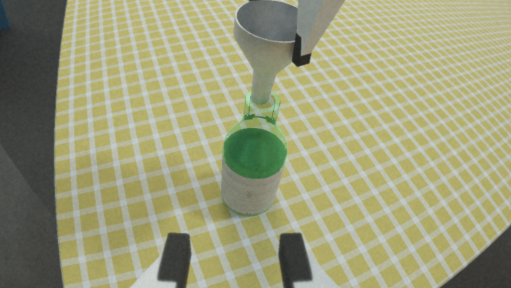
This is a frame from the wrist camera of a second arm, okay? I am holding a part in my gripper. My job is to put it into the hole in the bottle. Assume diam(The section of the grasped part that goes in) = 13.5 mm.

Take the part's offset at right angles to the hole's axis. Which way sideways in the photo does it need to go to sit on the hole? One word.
right
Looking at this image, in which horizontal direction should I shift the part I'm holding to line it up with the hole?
To the right.
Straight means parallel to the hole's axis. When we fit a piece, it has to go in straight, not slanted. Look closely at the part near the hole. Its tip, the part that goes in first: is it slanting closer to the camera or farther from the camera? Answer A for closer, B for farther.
B
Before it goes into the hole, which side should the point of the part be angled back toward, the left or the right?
It should be angled back toward the right.
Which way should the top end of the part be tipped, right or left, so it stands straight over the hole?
It should be tipped left.
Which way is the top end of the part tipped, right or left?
It's tipped right.
